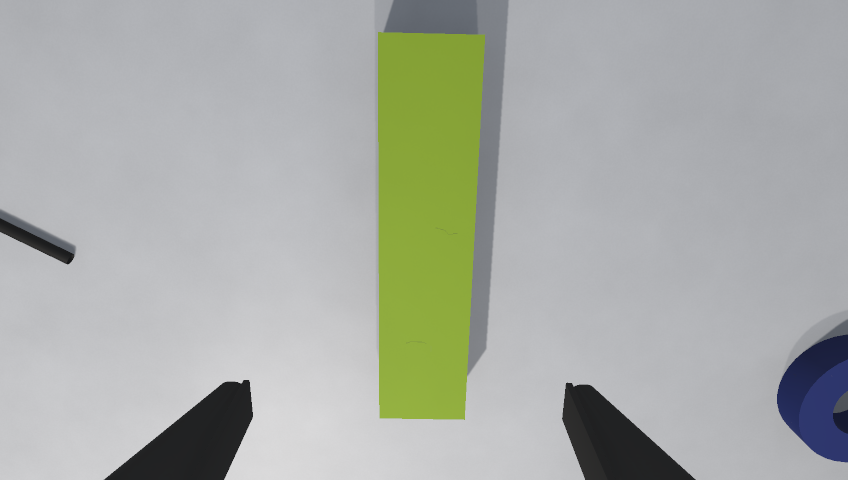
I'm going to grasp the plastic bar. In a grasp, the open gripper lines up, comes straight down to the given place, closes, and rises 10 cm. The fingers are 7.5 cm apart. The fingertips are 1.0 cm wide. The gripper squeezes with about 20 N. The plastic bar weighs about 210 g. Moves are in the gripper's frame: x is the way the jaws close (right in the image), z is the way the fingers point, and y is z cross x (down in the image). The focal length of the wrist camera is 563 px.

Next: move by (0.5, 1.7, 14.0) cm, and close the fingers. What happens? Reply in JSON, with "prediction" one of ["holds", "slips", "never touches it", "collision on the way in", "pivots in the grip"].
{"prediction": "holds"}

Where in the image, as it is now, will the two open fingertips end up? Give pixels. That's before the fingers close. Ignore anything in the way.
(346, 260) and (501, 262)

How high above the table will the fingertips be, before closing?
1.1 cm

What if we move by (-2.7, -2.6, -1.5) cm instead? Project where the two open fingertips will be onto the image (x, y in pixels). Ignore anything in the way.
(85, 327) and (459, 331)

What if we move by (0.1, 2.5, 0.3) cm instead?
(266, 473) and (556, 475)

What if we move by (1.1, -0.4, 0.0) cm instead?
(295, 383) and (610, 386)

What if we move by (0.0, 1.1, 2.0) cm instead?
(275, 388) and (542, 390)

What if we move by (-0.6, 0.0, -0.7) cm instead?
(215, 416) and (544, 418)
